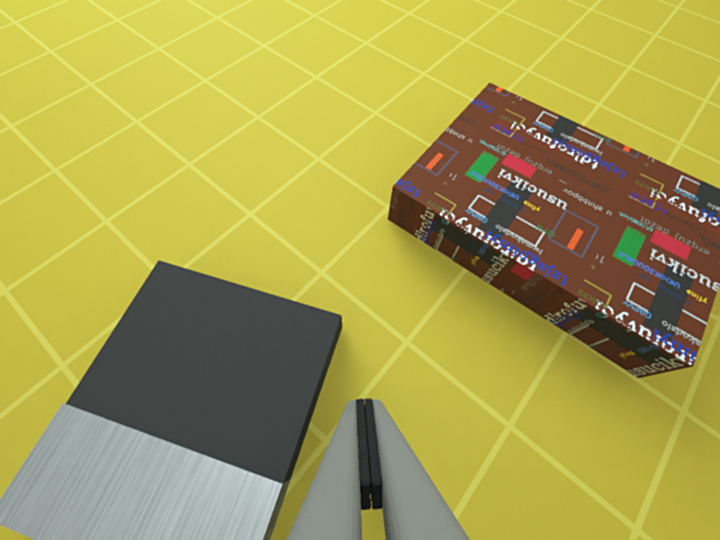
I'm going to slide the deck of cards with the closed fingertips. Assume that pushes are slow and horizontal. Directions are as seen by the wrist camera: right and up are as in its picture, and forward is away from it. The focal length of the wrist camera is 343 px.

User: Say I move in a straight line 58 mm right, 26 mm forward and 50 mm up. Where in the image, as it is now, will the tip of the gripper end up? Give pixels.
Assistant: (524, 241)

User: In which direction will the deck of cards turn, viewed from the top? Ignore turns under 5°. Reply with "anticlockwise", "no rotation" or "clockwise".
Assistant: no rotation
